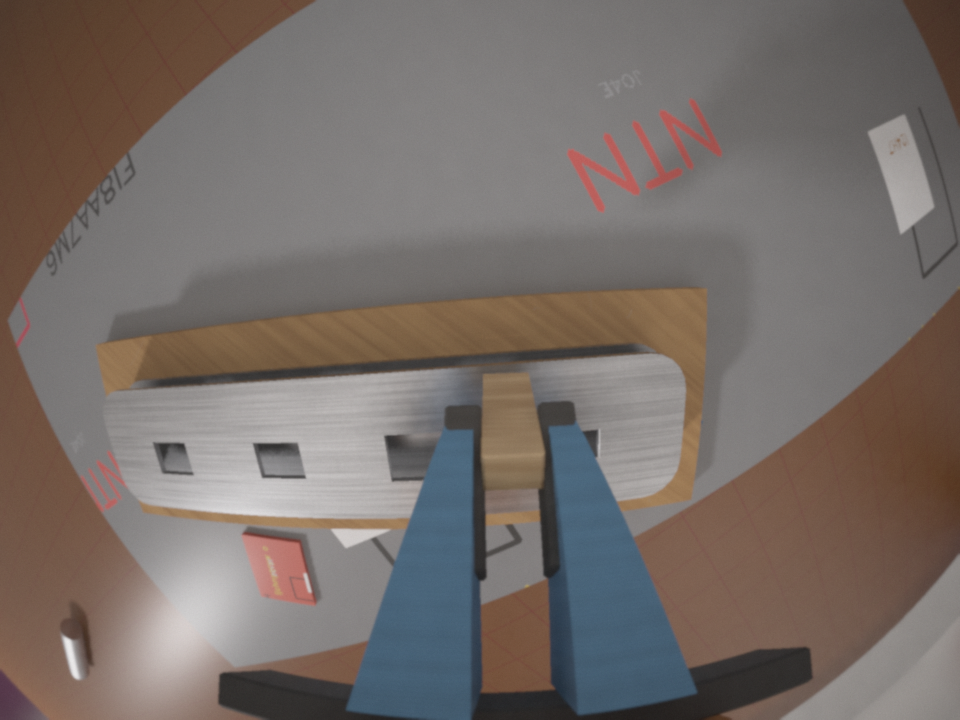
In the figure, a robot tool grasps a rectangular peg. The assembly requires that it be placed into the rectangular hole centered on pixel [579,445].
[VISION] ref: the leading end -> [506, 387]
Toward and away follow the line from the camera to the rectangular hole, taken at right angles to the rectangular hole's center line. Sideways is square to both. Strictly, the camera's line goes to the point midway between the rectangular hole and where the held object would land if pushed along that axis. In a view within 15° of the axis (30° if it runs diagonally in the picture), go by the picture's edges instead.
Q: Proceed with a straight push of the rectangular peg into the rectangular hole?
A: No. Swing the rectangular peg's back end 5° to the right and 8° toward the viewer, pivoting on its leading end. Shift the rectangular peg 10.1 mm to the right and 24.4 mm away from the viewer. Then slide it straight in.
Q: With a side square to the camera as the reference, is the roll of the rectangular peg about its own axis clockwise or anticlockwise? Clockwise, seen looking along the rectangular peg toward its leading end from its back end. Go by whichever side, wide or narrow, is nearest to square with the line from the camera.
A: clockwise
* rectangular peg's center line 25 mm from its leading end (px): [512, 456]
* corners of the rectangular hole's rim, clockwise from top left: [559, 433], [599, 429], [598, 457], [559, 461]
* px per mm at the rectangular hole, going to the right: 4.0
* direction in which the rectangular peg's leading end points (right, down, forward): [0.02, -0.38, 0.92]
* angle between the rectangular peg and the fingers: 32°
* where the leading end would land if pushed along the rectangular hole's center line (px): [503, 375]
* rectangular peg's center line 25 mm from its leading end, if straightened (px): [516, 433]
